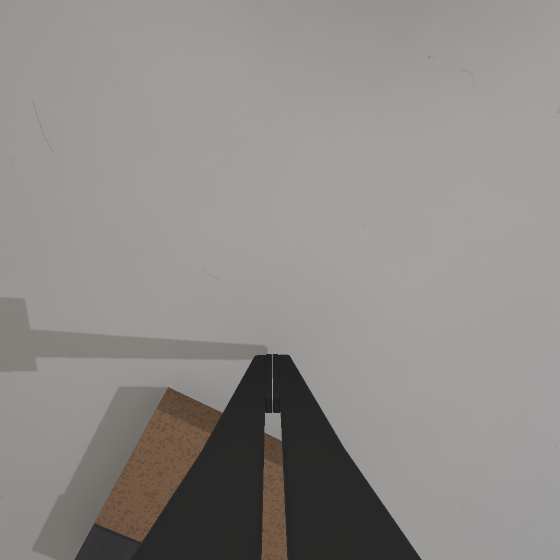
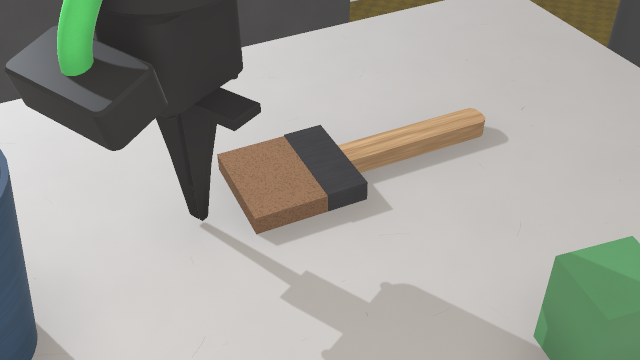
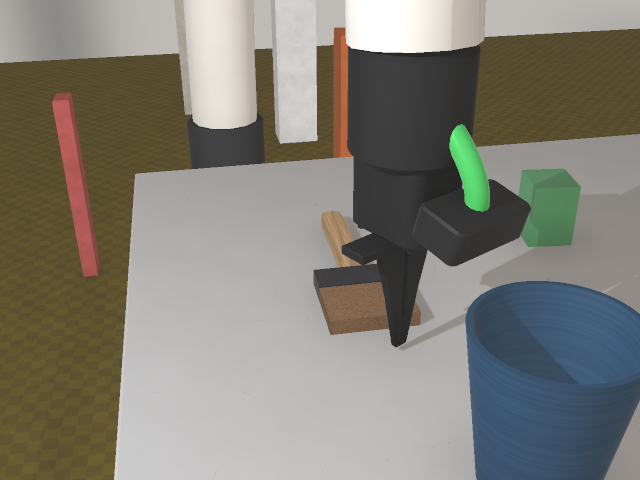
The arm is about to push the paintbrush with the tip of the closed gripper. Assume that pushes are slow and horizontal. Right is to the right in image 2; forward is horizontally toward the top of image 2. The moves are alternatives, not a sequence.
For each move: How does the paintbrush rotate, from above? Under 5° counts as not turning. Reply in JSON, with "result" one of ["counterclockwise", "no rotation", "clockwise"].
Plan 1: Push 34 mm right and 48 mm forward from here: {"result": "clockwise"}
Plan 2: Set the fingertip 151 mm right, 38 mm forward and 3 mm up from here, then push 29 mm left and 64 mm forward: {"result": "counterclockwise"}
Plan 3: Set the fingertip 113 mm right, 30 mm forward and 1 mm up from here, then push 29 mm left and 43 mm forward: {"result": "counterclockwise"}
